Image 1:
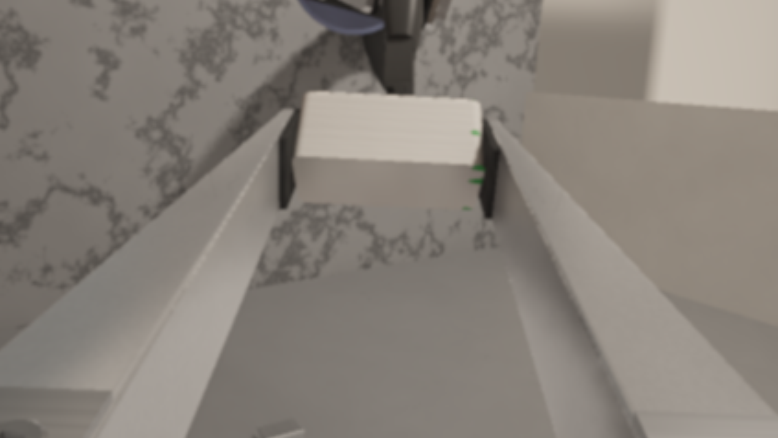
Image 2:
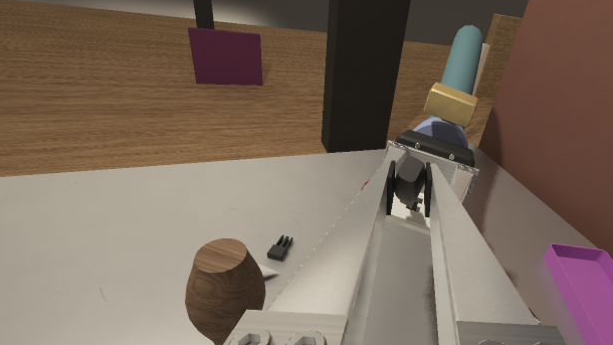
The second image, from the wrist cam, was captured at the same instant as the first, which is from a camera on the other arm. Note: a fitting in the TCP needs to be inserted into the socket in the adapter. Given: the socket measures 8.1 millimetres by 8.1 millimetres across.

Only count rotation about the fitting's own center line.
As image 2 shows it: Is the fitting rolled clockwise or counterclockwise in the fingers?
Clockwise

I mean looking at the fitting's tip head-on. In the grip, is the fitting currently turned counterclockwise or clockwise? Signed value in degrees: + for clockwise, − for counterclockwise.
-23

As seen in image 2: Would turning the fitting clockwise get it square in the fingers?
No

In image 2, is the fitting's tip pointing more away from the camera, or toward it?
Away
